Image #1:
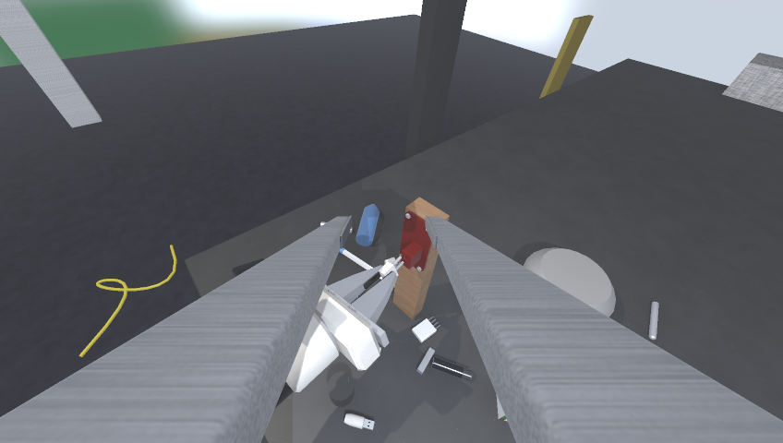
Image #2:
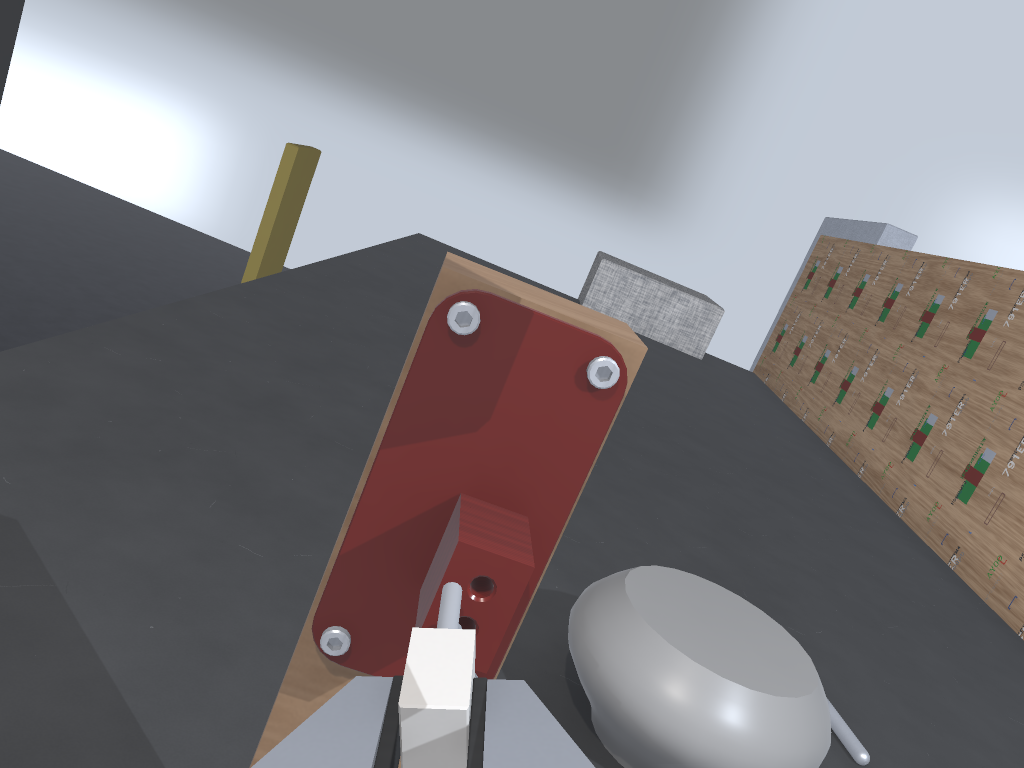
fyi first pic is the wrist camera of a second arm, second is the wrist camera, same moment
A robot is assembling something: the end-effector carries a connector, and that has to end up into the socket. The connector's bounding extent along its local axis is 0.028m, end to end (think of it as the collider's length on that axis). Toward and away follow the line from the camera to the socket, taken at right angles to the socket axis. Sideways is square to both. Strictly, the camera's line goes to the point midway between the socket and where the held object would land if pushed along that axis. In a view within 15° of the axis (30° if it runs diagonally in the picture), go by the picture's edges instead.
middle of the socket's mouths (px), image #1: [405, 260]
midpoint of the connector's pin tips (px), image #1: [401, 259]
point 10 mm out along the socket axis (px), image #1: [399, 265]
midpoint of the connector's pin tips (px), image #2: [452, 609]
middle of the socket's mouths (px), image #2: [472, 609]
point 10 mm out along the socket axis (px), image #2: [472, 643]
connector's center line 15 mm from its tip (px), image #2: [443, 679]
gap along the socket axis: 2.2 mm
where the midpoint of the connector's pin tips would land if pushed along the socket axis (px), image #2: [452, 602]
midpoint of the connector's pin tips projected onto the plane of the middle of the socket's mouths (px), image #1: [403, 258]
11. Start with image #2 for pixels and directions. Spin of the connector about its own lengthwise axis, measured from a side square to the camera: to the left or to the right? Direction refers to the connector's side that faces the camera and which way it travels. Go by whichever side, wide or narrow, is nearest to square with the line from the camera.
left
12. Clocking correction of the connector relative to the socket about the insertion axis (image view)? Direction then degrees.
CW 21 deg
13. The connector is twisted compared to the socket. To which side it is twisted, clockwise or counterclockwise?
Counterclockwise
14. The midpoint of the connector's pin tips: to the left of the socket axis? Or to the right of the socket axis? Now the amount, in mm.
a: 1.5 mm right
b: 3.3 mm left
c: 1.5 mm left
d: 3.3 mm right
b
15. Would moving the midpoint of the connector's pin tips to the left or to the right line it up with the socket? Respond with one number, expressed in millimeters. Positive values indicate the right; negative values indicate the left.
3.3
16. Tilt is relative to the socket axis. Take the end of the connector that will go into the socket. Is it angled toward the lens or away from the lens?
Toward the lens
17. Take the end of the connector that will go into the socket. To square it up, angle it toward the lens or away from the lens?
Away from the lens
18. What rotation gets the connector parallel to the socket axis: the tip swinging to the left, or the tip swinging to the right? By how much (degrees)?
3° left
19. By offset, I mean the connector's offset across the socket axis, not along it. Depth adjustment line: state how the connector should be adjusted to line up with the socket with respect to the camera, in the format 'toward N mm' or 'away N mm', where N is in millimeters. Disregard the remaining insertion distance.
away 1.1 mm
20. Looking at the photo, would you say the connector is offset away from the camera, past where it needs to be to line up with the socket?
No
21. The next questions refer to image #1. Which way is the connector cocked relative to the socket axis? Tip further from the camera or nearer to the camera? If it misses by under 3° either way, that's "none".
nearer
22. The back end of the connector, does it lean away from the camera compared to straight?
Yes
